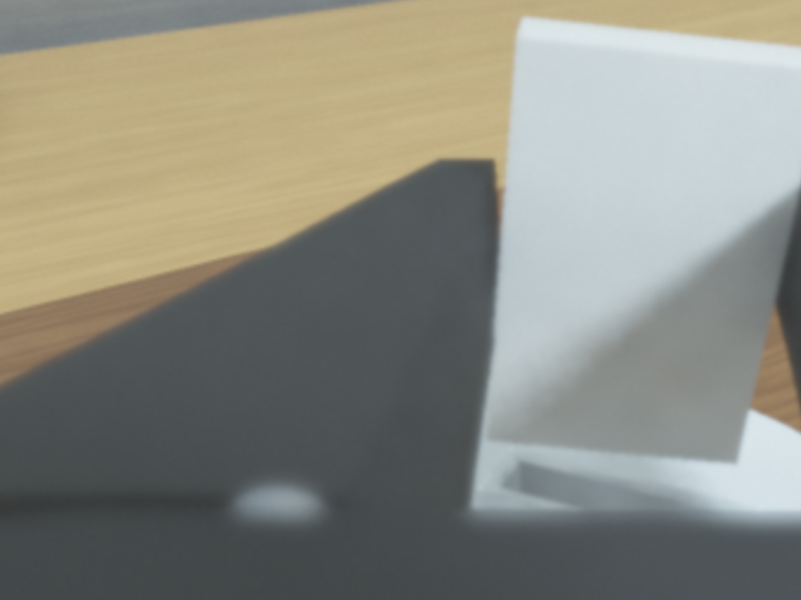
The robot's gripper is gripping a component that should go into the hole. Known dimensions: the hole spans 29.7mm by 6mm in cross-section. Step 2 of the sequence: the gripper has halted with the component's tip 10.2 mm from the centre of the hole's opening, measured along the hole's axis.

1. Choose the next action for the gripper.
Swing the component's rear end 7 degrees to the left and 3 degrees further from the camera, pivoting on its bottom. Roll it 21 degrees clockwise, as seen from its rear end. Move the component 0.6 mm to the right and 1.6 mm further from the camera. Then slide it straight in.
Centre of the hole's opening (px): (617, 498)
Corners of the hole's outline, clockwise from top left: (519, 456), (740, 512), (727, 545), (499, 483)
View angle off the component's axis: 51 degrees
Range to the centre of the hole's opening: 13.2 cm
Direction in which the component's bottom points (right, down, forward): [-0.10, 0.88, 0.47]
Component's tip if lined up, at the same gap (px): (617, 430)
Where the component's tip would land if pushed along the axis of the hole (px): (612, 506)
